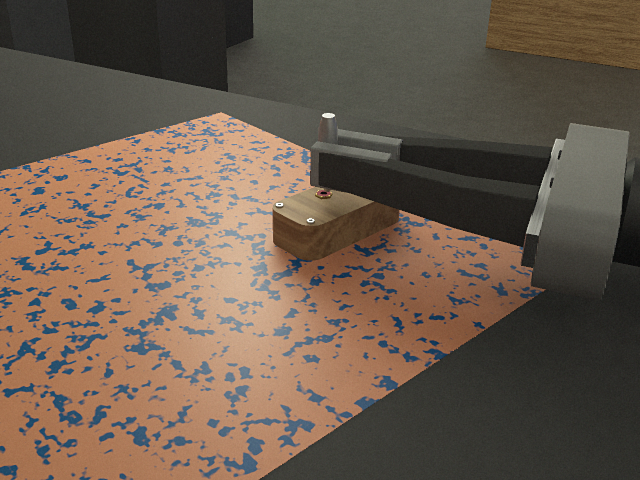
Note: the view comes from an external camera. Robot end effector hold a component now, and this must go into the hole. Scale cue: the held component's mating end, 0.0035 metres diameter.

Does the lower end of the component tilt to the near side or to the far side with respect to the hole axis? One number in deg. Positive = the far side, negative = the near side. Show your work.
If it were straight, the component would be seen about 65° from end-on
It's seen about 63° from end-on
Its top leans 65 - 63 = 2° to the near side, so its lower end points to the far side
Answer: 2

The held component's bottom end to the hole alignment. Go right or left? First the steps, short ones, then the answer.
Lower end at (327, 191), hole at (323, 193)
Gap along the axis ≈ 2.7 mm
Pushed straight in, it lands at (327, 195)
Its miss has a component of 3.4 px right
Scale that way ≈ 1.77 px/mm
Offset = 3.4 / 1.77 = 1.9 mm
Answer: left

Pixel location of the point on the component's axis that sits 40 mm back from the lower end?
(328, 124)

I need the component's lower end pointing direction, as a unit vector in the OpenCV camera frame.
[-0.01, 0.86, 0.51]

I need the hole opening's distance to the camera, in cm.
42.2 cm

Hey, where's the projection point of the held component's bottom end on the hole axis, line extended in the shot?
(323, 188)

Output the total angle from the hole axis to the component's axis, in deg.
2°
